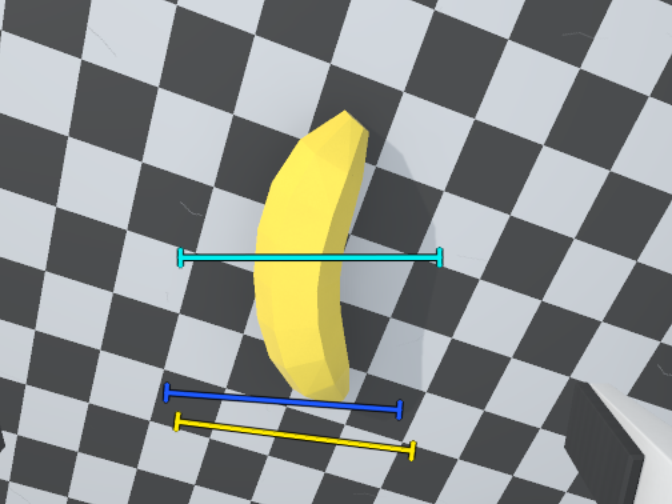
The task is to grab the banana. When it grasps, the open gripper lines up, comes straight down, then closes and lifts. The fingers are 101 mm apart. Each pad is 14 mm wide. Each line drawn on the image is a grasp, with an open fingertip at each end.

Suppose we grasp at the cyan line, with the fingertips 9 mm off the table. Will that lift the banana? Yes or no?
Yes
